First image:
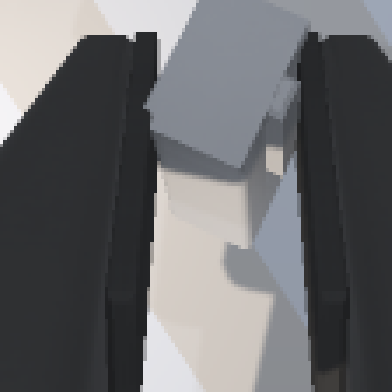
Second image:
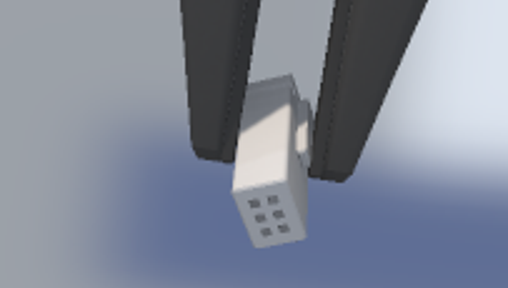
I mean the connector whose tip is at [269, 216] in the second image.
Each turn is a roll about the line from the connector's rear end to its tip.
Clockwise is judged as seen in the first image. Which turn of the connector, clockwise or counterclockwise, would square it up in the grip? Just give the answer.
Counterclockwise
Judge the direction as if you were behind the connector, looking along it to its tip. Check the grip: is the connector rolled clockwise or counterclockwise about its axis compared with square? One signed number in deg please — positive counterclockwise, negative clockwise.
-25
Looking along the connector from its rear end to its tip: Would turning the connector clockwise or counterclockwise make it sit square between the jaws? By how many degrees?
Counterclockwise, 25 degrees
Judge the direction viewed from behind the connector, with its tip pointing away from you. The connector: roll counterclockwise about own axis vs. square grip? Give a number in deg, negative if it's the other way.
-25
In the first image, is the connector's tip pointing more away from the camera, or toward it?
Away
